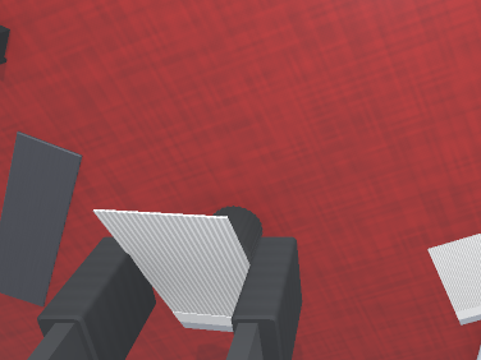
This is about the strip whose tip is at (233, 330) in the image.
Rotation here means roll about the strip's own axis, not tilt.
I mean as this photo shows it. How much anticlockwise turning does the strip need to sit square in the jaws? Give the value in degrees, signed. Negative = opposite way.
6
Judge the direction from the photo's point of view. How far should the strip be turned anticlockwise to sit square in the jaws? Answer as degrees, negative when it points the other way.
6
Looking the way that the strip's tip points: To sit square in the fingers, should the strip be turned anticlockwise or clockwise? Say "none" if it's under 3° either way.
Anticlockwise
